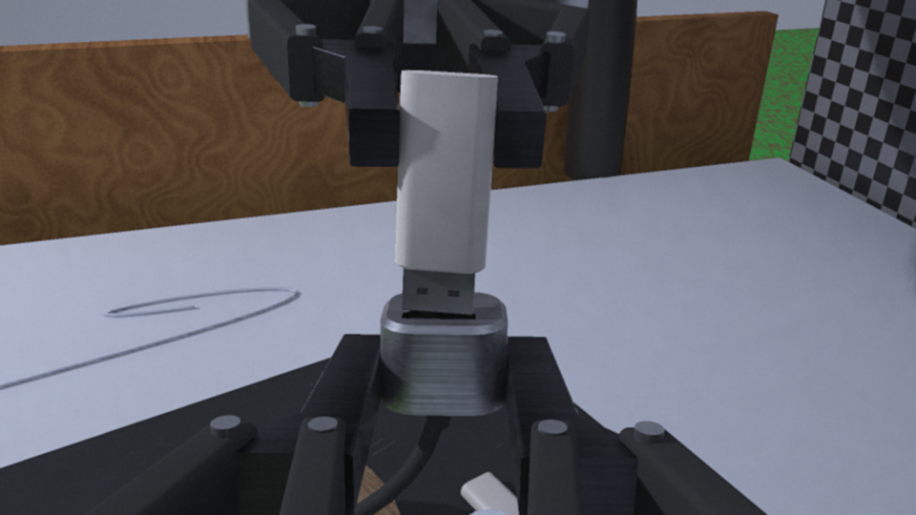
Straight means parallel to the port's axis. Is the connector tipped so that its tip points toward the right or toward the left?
Its tip points toward the left.
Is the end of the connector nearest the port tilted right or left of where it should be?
left
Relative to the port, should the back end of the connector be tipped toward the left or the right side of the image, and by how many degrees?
Toward the left side, 2 degrees
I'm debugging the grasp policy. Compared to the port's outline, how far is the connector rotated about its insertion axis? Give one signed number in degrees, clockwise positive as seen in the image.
4°
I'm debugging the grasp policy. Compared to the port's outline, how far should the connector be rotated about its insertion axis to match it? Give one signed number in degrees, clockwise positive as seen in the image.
-4°
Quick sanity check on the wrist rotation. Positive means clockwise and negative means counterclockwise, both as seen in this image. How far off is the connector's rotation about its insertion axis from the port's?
4°
